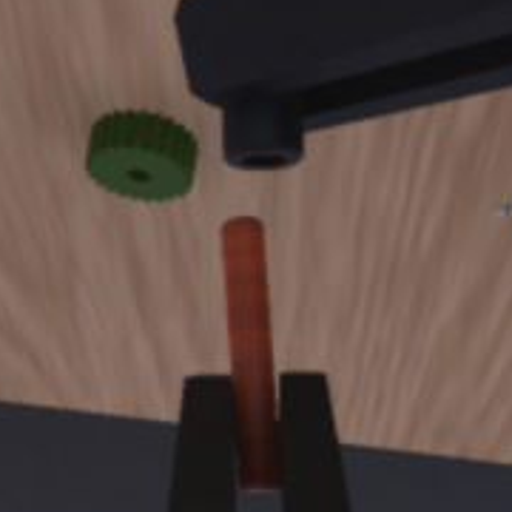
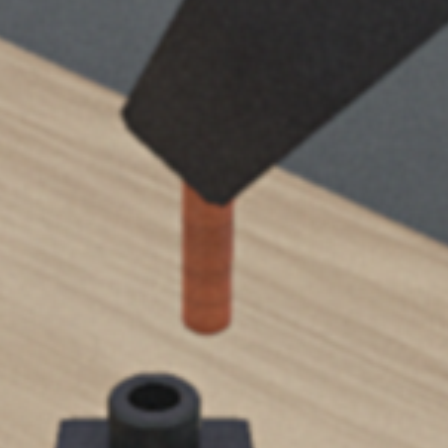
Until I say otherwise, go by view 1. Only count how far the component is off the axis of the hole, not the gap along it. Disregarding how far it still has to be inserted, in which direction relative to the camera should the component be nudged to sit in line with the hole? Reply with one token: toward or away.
away

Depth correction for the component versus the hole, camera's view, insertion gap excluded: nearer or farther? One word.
farther

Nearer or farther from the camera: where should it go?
farther

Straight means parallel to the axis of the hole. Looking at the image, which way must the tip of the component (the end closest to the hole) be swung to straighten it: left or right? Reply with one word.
right

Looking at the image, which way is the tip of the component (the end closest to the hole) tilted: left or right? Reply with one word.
left

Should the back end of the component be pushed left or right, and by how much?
Left, 2°

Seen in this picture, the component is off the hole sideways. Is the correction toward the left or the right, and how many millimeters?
Toward the right, 2.4 mm

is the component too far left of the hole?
yes

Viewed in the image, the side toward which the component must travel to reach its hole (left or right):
Right
